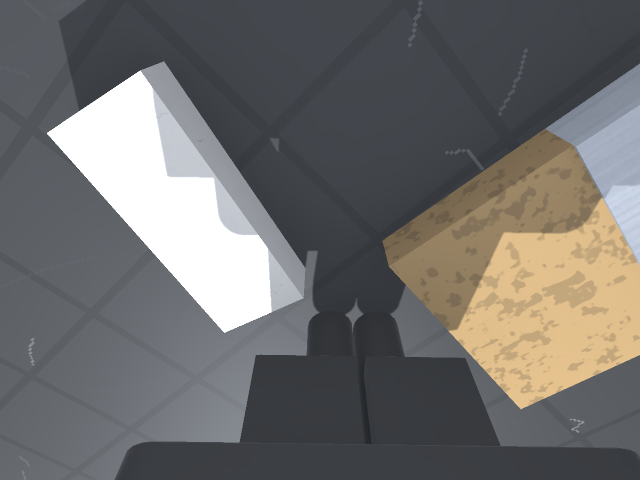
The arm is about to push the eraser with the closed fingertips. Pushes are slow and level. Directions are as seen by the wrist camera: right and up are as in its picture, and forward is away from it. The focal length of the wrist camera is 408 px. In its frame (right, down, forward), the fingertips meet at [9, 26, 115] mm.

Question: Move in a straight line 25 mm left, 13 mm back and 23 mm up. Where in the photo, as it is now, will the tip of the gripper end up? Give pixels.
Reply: [253, 253]

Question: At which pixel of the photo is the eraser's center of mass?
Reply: [197, 211]

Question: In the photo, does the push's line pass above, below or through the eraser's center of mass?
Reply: Through it

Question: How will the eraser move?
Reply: It slides along with almost no turn.
